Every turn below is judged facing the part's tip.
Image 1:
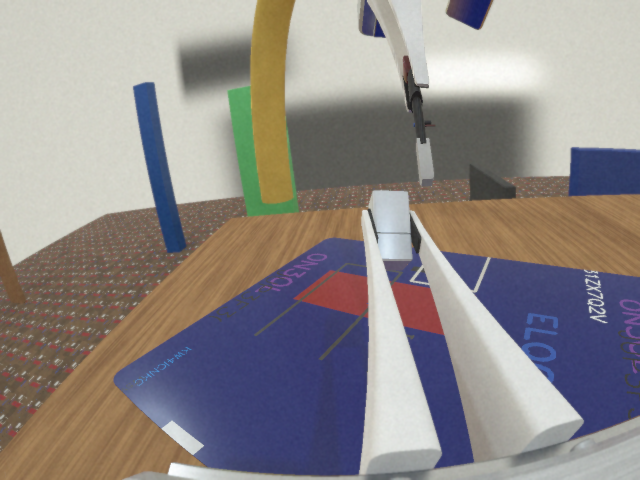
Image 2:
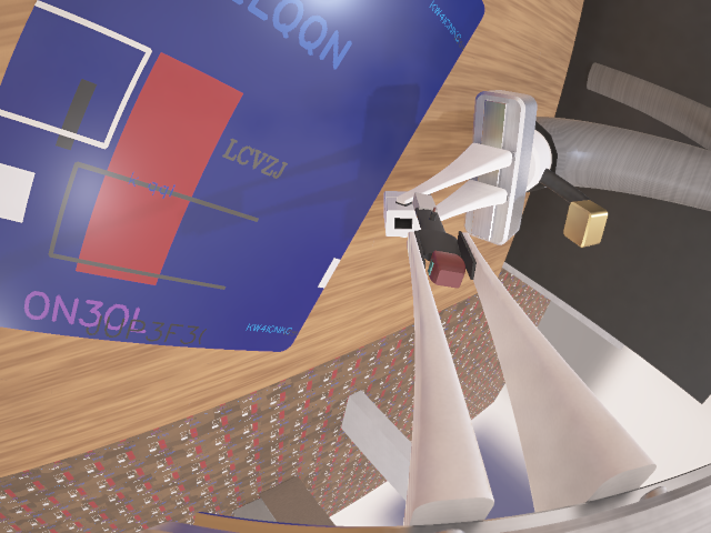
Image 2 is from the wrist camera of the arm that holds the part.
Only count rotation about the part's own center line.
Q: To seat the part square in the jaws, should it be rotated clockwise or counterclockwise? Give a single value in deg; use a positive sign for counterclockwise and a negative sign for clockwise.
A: -10
